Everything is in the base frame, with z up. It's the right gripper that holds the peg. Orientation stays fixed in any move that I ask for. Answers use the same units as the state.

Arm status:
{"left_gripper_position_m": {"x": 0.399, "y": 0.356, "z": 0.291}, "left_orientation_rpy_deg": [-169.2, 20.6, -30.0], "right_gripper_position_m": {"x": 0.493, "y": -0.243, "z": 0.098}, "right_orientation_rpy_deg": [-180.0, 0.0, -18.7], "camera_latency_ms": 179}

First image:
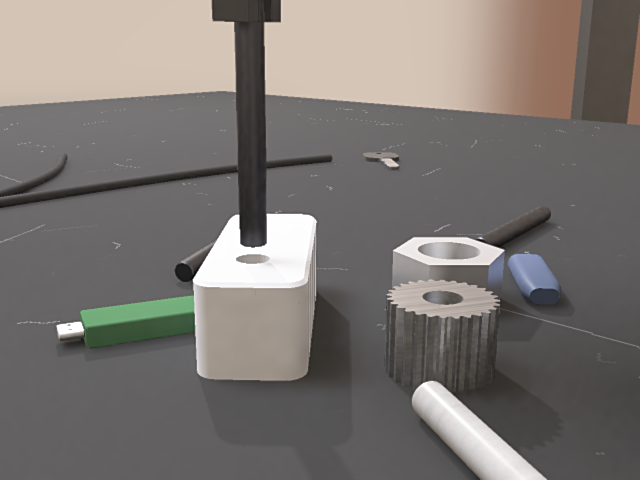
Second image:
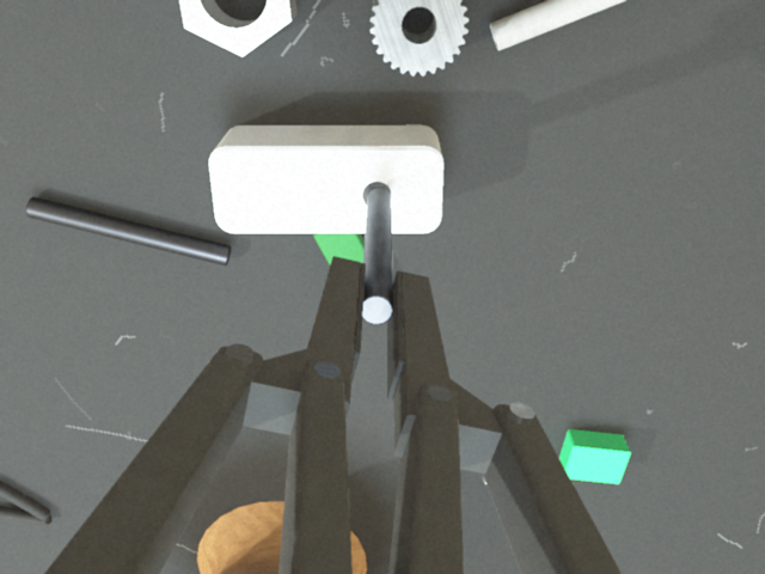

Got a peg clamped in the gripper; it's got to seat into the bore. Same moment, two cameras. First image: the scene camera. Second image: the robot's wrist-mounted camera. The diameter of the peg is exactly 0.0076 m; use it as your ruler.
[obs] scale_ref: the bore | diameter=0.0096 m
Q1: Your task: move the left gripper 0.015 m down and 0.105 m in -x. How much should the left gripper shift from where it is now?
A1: {"x": -0.105, "y": 0.000, "z": -0.015}
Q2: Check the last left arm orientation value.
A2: [-169.2, 20.6, -30.0]
